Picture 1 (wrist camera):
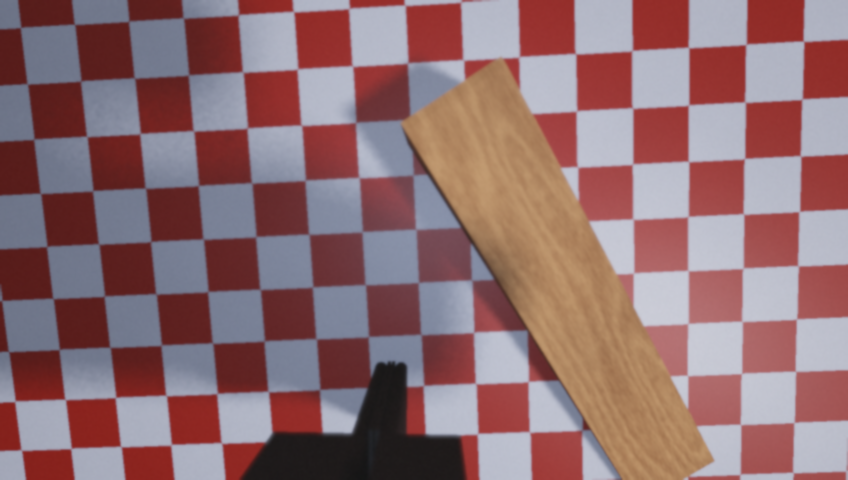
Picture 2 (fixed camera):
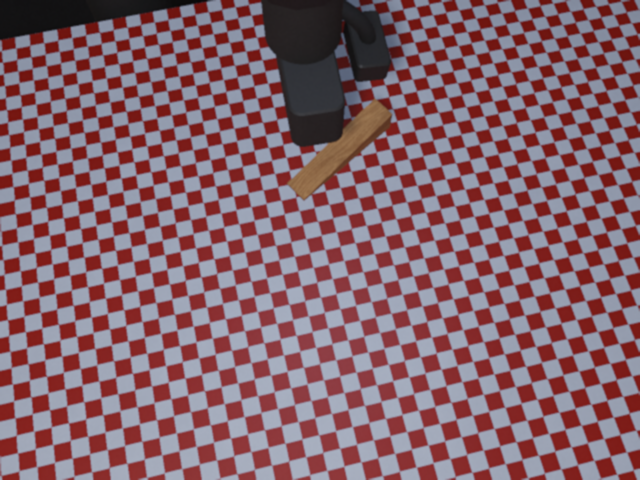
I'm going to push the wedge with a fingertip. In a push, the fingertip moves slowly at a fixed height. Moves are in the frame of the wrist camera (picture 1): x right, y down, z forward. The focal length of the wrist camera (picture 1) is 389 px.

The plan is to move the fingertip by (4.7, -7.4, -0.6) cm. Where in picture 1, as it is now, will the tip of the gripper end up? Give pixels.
(576, 116)

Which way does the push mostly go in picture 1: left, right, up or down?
up

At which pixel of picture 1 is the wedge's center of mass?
(540, 259)

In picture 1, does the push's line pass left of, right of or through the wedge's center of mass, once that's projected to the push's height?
Left of it

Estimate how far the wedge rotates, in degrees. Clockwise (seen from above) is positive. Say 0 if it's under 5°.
35
